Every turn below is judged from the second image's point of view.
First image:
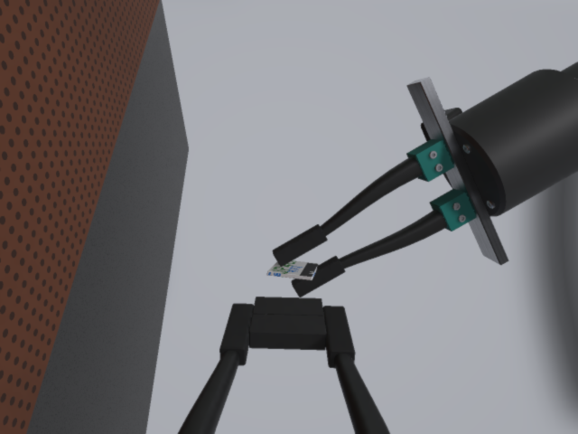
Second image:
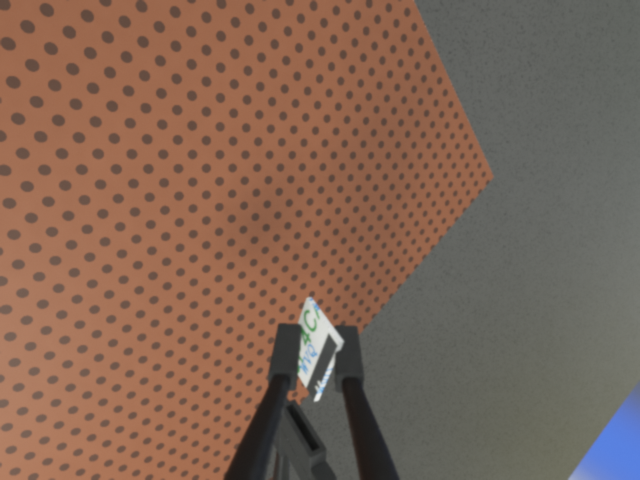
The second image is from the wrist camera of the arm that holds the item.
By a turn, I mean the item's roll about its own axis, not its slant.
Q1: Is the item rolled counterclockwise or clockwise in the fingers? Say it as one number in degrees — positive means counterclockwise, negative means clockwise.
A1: 31.7
